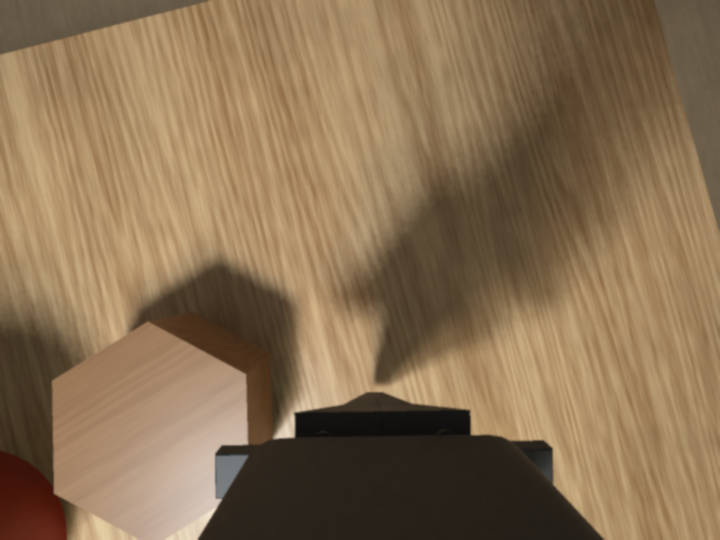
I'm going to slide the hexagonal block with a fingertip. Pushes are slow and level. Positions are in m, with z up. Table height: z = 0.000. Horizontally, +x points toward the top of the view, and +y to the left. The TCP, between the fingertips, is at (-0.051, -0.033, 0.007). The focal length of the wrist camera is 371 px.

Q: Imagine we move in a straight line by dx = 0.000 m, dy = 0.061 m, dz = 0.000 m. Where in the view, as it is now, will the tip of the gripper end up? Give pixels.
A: (239, 396)

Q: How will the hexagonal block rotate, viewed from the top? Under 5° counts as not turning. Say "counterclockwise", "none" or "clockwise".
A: none

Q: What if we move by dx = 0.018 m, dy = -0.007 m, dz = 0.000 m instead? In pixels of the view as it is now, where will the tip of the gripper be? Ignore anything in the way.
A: (388, 356)
